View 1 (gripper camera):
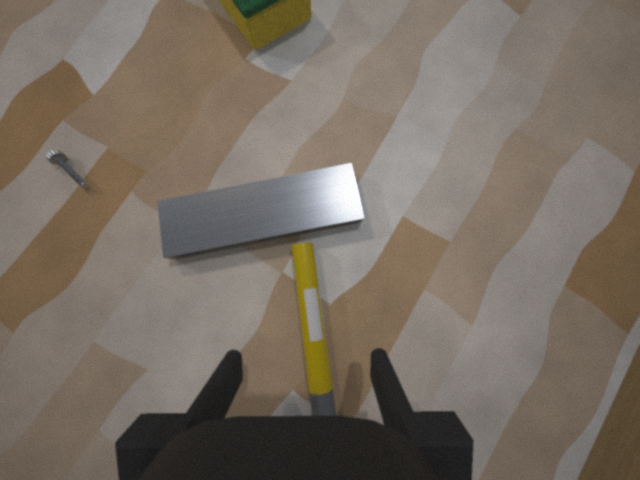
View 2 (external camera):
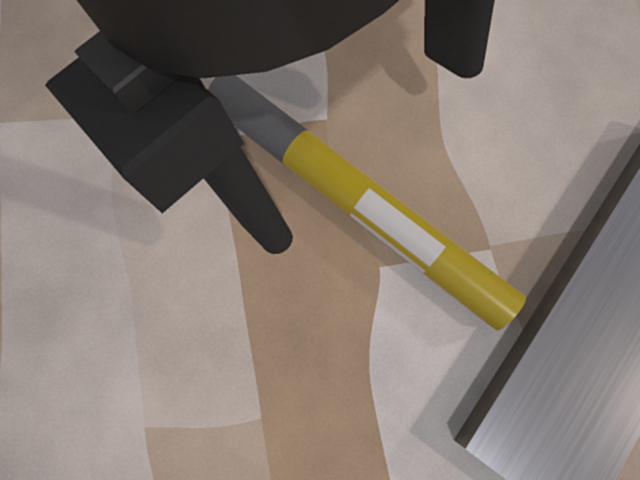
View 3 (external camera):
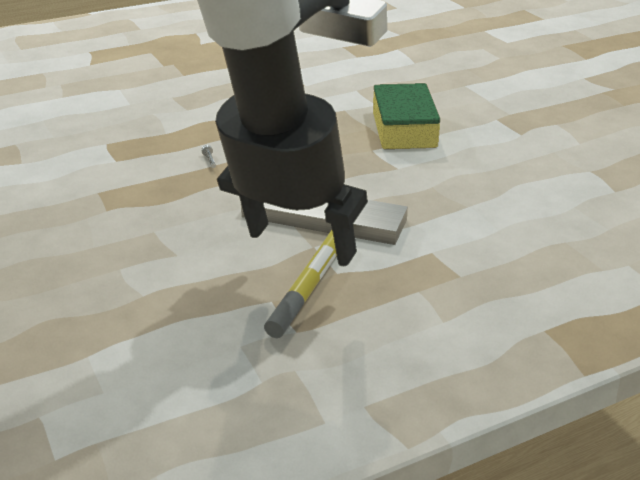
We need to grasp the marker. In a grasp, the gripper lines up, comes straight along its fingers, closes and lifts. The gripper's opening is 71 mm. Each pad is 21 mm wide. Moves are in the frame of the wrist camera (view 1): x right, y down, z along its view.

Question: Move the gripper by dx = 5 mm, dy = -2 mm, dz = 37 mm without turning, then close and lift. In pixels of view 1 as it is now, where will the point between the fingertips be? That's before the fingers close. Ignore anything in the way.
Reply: [316, 338]

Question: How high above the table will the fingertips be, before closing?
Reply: 8 mm

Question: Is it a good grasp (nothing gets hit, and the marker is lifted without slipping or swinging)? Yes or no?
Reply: Yes
